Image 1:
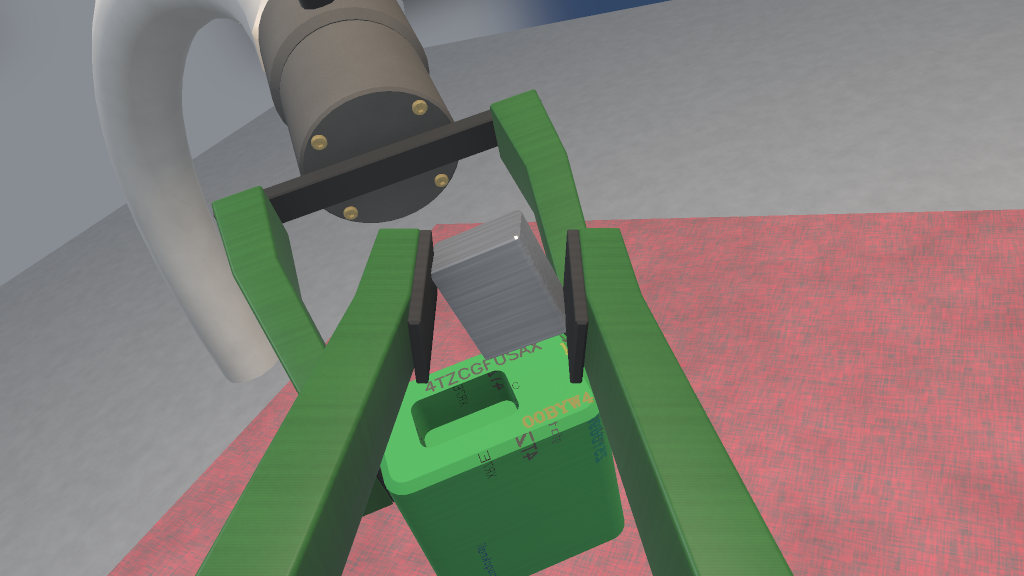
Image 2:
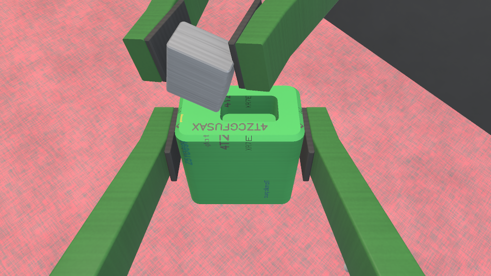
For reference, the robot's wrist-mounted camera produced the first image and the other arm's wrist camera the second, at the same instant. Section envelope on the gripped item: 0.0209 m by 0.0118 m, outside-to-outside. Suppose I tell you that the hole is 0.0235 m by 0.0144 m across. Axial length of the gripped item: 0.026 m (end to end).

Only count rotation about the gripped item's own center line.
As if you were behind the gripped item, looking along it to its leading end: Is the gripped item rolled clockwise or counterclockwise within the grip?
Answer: Clockwise
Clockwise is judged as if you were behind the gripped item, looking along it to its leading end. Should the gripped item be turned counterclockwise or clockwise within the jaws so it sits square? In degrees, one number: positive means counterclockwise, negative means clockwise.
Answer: 3
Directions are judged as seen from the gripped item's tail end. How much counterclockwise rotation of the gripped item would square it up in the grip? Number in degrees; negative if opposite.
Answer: 3
